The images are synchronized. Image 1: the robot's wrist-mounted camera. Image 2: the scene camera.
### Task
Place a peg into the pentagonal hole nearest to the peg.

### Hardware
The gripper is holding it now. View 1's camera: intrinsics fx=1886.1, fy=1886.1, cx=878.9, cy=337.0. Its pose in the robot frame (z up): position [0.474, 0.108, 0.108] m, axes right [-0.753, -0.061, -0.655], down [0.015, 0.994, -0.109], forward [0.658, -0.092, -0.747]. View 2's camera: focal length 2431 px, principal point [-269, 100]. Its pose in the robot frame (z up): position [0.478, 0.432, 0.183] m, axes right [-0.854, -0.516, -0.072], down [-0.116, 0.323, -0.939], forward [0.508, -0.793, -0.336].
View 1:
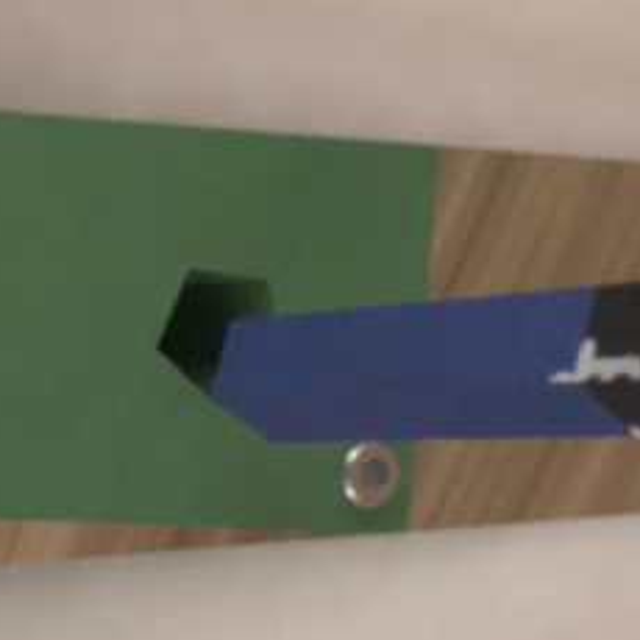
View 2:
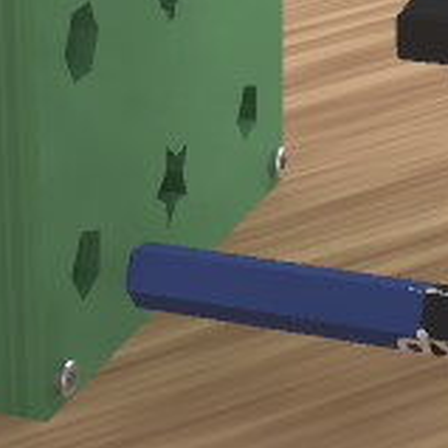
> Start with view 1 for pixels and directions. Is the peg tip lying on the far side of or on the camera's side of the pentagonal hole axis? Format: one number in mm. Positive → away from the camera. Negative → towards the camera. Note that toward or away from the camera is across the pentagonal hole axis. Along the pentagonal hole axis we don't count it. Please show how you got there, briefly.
View 1: tip at [265, 375], pentagonal hole at [223, 333]
View 2: tip at [135, 272], pentagonal hole at [87, 262]
Let g be the gap along the axis, d the offset away from view 1's camera, and s the offset downward in view 1
s ≈ 3.7 mm
In view 1 it looks 3.2 mm out along the axis: 0.5 g + 0.87 d - 0.02 s = 3.2
In view 2 it looks 7.8 mm out along the axis: 0.93 g + 0.2 d - 0.31 s = 7.8
Solving: g = 10.1 mm, d = -2.0 mm
=> -2.0
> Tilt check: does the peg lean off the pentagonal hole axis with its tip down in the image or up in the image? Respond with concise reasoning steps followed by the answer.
Tip at [265, 375]
30 mm back along its center line: [487, 362]
If it were straight, that would be at [484, 374]
The difference has a component of 12.1 px up in the image
At about 13.58 px/mm, that's 12.1 / 13.58 = 0.9 mm
Its rear end leans asin(0.9 / 30) = 2° that way, so its tip points down in the image
=> Down
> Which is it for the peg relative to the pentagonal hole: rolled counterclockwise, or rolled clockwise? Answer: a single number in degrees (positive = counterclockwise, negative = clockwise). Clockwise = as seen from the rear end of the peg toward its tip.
+6
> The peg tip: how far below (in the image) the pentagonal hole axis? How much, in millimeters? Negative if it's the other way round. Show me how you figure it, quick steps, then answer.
Tip at [265, 375], pentagonal hole at [223, 333]
Gap along the axis ≈ 10.1 mm
Pushed straight in, it lands at [203, 375]
Its miss has a component of 42.0 px down in the image
Scale that way ≈ 11.37 px/mm
Offset = 42.0 / 11.37 = 3.7 mm
=> +3.7
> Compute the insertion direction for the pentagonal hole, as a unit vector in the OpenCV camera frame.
[-0.75, 0.01, 0.66]
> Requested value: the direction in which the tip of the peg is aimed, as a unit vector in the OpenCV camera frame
[-0.76, 0.04, 0.65]
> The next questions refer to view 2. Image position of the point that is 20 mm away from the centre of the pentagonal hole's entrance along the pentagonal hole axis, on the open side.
[203, 281]
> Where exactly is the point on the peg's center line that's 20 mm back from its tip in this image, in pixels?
[258, 291]
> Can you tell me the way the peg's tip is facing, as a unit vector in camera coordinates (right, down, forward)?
[-0.87, -0.11, 0.48]
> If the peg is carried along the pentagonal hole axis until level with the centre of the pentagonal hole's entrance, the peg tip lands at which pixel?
[77, 263]
